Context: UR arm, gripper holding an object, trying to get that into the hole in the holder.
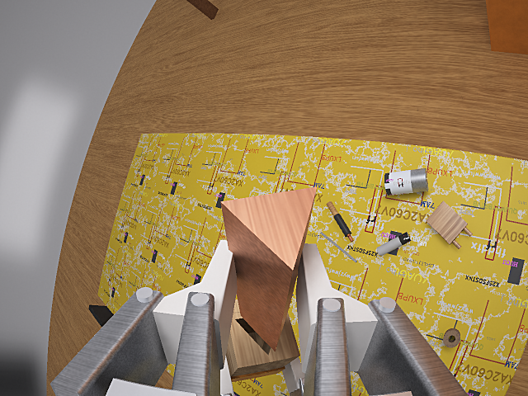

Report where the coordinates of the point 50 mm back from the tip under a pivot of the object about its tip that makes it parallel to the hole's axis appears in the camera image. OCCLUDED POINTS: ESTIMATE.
[296, 284]
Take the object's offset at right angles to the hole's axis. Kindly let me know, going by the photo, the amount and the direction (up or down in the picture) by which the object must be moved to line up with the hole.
Up, 1.9 mm
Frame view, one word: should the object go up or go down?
up
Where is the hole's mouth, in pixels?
[261, 328]
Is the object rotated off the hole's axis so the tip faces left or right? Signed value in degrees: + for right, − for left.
11.0
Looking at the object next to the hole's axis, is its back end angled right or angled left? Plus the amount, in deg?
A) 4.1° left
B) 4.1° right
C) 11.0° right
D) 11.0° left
D
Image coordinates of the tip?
[268, 324]
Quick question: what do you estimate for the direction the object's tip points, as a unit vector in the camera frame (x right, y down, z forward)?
[-0.01, 0.65, 0.76]
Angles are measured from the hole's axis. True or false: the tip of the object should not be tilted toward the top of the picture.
True
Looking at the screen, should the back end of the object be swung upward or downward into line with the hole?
upward
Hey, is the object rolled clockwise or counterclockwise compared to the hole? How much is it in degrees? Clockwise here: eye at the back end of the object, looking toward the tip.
clockwise, 1.2°
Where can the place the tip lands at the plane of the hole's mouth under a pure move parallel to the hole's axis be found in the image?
[262, 331]
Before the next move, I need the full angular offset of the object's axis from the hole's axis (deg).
11.1°
